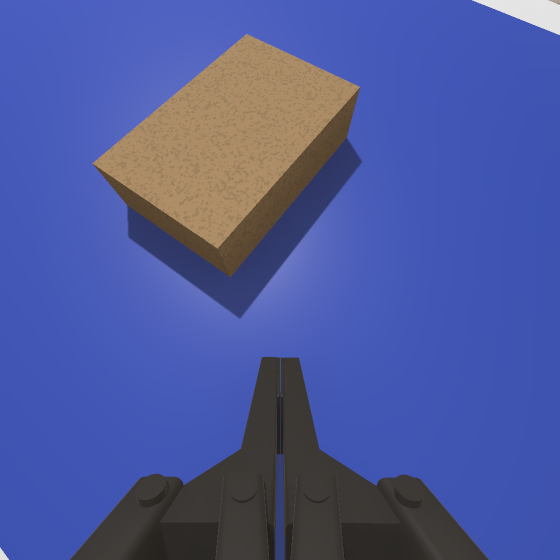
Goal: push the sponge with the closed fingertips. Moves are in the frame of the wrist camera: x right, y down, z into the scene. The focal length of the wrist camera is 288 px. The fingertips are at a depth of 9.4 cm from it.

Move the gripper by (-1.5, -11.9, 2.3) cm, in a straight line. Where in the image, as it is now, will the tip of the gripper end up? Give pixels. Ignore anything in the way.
(242, 71)

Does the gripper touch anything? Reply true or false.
true

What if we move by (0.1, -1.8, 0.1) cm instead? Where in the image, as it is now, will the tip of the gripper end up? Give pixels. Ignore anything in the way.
(282, 326)
